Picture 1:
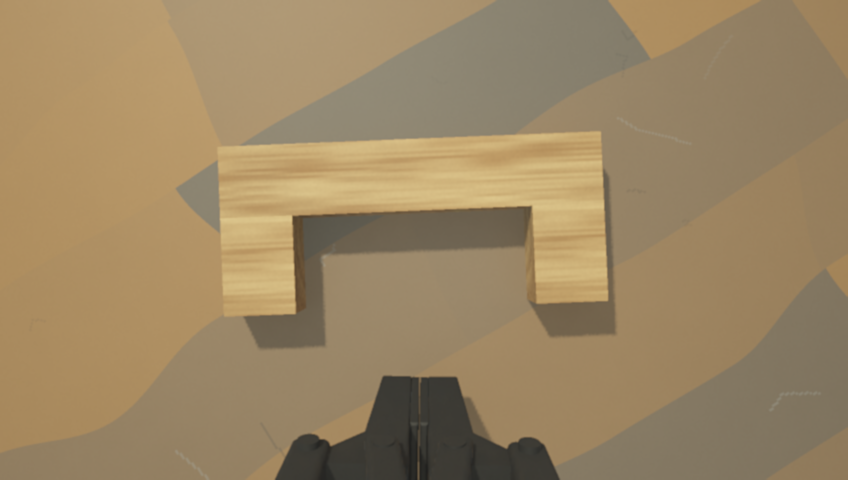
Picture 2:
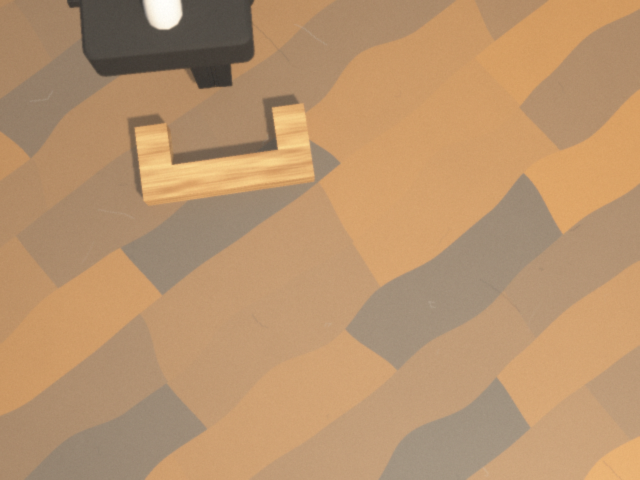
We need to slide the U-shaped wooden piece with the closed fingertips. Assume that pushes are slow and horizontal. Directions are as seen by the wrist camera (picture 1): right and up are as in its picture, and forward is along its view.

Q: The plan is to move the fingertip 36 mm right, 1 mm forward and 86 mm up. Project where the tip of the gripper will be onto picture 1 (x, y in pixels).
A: [554, 95]

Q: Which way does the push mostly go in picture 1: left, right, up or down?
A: up

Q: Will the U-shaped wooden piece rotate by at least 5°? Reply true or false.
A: true

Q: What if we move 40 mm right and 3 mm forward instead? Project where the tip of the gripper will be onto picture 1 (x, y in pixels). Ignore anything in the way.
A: [567, 414]
